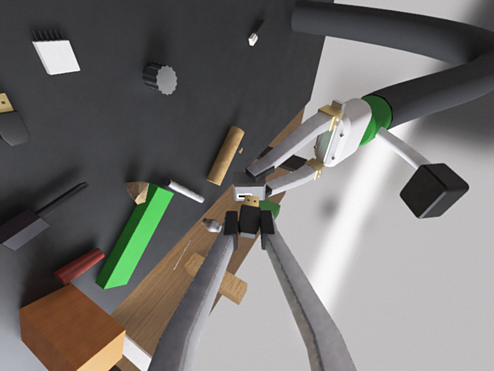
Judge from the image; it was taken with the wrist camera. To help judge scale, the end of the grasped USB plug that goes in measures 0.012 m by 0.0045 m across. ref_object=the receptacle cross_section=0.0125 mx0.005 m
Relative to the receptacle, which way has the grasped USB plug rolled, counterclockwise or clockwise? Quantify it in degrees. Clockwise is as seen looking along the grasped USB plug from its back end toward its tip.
Can't tell exactly from this view: somewhere between 28.0 degrees clockwise and 2.0 degrees counterclockwise. A closer look or another angle would help.

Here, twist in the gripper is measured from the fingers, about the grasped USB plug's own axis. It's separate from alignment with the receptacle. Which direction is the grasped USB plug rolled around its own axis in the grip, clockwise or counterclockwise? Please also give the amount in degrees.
Unclear from this view: probably between 30.0 degrees clockwise and 0.0 degrees. I'd look again from closer, or from another side.

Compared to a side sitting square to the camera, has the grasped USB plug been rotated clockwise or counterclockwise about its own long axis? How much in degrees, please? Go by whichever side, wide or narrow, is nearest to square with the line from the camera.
Can't tell exactly from this view: probably between 11.0 degrees clockwise and 20.0 degrees counterclockwise. I'd look again from closer, or from another side.

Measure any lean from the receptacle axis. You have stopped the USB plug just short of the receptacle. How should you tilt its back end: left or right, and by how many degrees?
Right, 6.1°

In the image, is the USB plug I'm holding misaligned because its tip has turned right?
Yes

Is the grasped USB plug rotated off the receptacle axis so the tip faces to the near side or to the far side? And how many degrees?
near side, 0.1 degrees

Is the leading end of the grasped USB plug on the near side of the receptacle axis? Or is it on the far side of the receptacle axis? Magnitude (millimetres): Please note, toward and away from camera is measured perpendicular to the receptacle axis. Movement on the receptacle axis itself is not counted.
near side, 25 mm

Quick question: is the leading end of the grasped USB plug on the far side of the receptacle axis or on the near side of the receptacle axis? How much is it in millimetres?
near side, 25 mm

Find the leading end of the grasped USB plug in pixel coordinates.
(251, 197)

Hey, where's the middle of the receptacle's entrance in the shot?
(244, 196)

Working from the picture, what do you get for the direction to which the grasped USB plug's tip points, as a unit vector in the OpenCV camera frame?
[0.08, -0.74, 0.67]

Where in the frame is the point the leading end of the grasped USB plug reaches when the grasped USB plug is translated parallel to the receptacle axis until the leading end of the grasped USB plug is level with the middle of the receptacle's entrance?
(251, 178)

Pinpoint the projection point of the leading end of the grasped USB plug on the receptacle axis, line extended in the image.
(244, 214)
